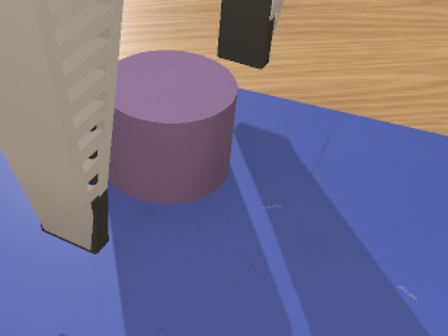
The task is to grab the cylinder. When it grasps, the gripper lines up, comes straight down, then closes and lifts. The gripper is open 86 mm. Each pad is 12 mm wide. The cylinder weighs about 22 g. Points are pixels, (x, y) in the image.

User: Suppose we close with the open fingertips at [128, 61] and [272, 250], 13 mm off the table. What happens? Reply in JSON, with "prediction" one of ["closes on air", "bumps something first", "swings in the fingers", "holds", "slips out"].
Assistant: {"prediction": "holds"}
